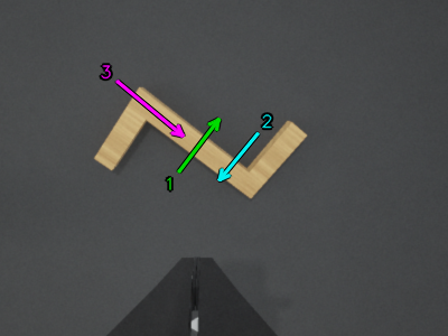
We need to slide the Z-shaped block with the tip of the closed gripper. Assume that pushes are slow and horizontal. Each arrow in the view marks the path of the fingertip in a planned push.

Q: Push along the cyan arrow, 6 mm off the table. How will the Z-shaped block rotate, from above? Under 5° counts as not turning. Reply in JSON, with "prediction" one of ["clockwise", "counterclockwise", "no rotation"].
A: {"prediction": "clockwise"}
